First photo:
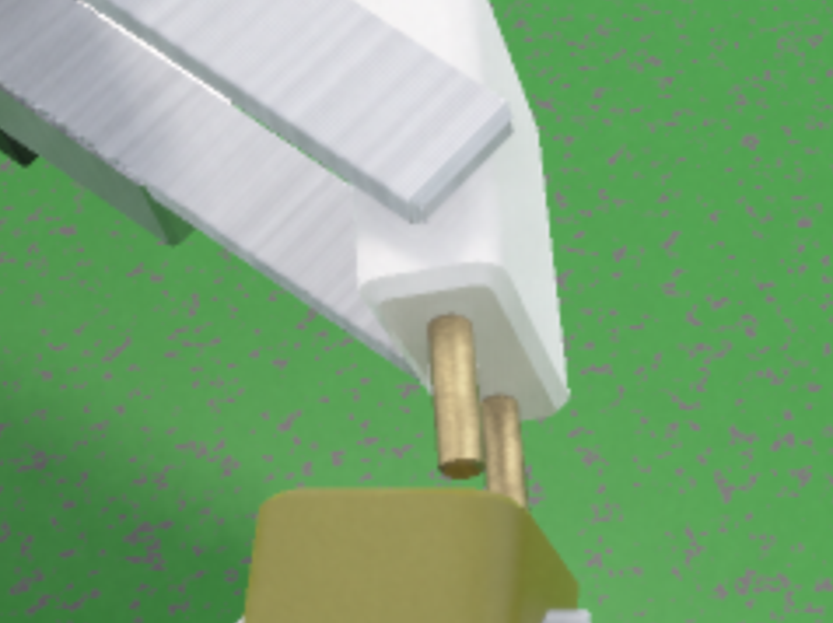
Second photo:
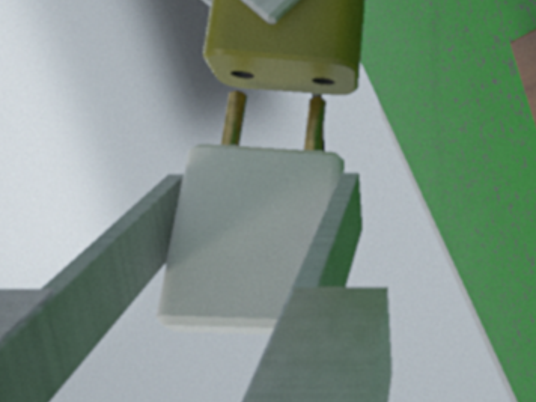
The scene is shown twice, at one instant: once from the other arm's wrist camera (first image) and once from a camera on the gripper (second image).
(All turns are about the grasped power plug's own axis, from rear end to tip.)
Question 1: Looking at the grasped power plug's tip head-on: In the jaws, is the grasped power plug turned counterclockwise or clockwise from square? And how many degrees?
10 degrees counterclockwise
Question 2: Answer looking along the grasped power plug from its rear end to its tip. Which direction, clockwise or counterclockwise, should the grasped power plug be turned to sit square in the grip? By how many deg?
10 degrees counterclockwise
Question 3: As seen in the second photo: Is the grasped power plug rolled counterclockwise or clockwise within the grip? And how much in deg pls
10 degrees clockwise
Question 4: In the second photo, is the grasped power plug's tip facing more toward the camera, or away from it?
away
